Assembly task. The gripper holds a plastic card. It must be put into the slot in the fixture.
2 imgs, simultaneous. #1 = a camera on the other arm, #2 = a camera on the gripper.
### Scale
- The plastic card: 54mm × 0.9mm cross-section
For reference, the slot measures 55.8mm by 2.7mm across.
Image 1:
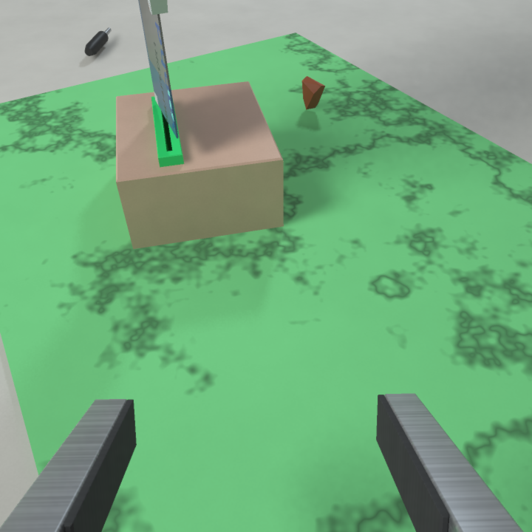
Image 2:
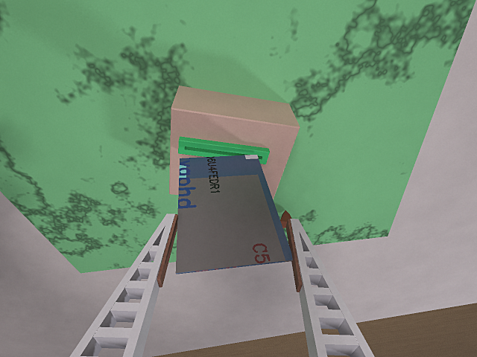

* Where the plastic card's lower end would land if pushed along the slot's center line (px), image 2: (219, 153)
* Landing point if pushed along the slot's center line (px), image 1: (167, 125)
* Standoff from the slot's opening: 4.2 mm
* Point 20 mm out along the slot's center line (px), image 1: (159, 84)
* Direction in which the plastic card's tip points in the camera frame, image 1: [0.05, 0.80, 0.60]
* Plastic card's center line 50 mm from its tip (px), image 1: (147, 6)
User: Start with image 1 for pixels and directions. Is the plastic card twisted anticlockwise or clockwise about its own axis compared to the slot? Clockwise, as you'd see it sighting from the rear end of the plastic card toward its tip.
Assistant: Anticlockwise
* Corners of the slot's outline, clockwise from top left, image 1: (159, 98), (164, 98), (172, 150), (166, 151)
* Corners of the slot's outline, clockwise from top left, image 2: (184, 146), (262, 156), (261, 159), (184, 149)
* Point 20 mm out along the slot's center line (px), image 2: (224, 170)
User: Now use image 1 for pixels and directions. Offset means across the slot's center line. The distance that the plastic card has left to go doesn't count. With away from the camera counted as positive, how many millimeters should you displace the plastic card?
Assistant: 3.5 mm
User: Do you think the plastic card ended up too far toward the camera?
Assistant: Yes
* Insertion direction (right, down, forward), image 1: [0.03, 0.73, 0.68]
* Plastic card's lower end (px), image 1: (166, 118)
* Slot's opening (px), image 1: (165, 122)
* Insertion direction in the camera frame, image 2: [-0.05, -0.64, 0.77]
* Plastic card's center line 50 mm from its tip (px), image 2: (227, 208)
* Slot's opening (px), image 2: (224, 153)
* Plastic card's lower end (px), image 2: (219, 156)
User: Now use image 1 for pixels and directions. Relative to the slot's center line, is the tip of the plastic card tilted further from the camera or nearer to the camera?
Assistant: Nearer
